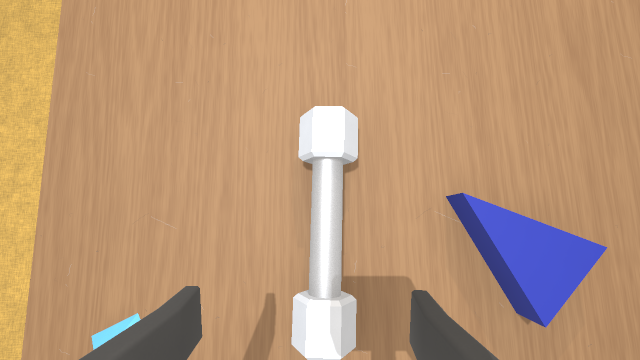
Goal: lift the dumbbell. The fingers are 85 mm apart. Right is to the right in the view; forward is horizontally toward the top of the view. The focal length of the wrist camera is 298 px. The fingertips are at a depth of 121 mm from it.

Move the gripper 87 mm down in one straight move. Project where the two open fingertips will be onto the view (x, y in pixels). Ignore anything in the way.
[254, 275] and [376, 277]

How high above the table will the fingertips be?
37 mm

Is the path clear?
Yes

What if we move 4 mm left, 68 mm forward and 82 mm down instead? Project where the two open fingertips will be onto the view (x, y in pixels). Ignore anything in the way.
[249, 178] and [369, 179]

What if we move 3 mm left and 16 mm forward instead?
[195, 272] and [400, 276]

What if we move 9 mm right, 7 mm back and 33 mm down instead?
[244, 307] and [410, 310]

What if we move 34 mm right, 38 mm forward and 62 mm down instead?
[300, 219] and [436, 221]
